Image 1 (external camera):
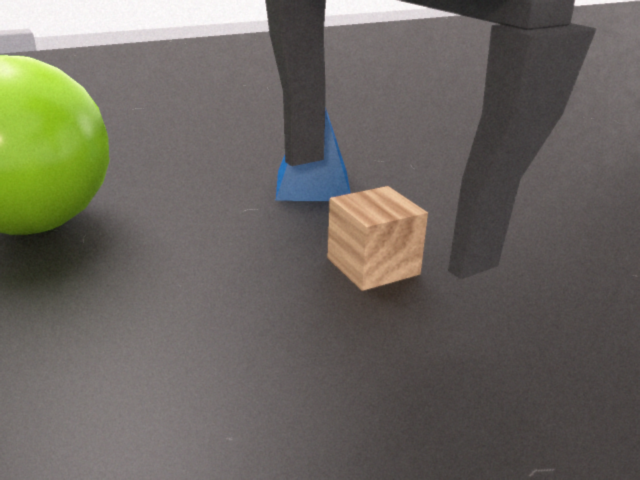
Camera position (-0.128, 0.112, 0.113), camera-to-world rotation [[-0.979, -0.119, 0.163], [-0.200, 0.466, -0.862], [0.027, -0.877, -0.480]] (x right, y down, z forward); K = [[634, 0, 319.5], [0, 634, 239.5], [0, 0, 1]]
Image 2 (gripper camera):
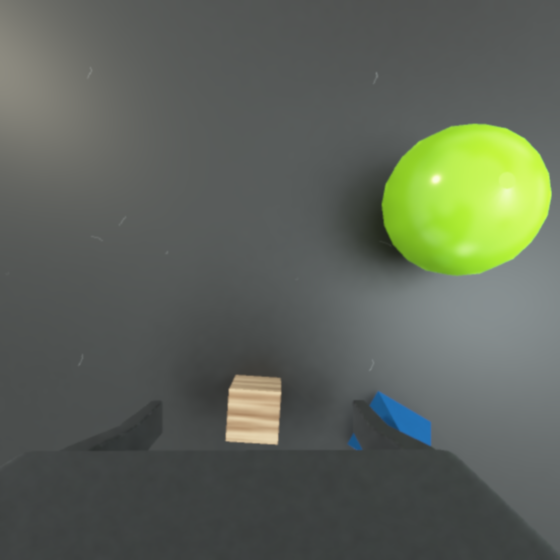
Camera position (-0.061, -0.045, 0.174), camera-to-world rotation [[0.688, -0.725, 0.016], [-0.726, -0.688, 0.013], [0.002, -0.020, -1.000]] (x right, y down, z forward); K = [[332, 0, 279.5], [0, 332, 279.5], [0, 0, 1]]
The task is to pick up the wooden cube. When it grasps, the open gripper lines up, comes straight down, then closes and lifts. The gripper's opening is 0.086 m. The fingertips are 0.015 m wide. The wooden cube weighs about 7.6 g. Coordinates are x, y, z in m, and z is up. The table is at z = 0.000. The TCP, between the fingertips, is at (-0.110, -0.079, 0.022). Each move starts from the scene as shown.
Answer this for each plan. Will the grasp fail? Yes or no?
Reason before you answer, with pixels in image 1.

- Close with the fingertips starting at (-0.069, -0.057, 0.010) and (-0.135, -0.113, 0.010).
Open fingertips: (239, 255) and (449, 205)
Their height above the table: 0.010 m
Way in: clear.
The fingers overlap it by 0.014 m from their tips.
Width at the pads: 0.022 m
Once gripped, the pads press on it head-on.
Weight: about 7.6 g
Center of mass: (375, 236), 0.010 m horizontally from the middle of where it's gripped
The pads can hold that.
Answer: No

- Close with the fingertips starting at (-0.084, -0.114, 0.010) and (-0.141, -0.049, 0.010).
Open fingertips: (318, 188) and (463, 296)
Their height above the table: 0.010 m
Way in: clear.
The fingers overlap it by 0.013 m from their tips.
Width at the pads: 0.022 m
Once gripped, the pads press on it head-on.
Weight: about 7.6 g
Center of mass: (375, 236), 0.005 m horizontally from the middle of where it's gripped
The pads can hold that.
Answer: No

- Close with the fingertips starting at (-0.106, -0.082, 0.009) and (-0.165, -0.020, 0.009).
Open fingertips: (363, 234) and (564, 377)
Their height above the table: 0.009 m
Way in: a finger hits the wooden cube at (349, 202).
Answer: Yes

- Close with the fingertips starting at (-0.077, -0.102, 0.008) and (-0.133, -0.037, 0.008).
Open fingertips: (295, 203) and (436, 321)
Their height above the table: 0.008 m
Way in: clear.
The fingers overlap it by 0.015 m from their tips.
Width at the pads: 0.022 m
Once gripped, the pads press on it head-on.
Weight: about 7.6 g
Center of mass: (375, 236), 0.009 m horizontally from the middle of where it's gripped
The pads can hold that.
Answer: No

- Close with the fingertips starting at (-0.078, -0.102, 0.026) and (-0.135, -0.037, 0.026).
Open fingertips: (297, 159) and (449, 267)
Their height above the table: 0.026 m
Way in: clear.
Between the pads: nothing. They close 0.003 m short of it.
Answer: Yes
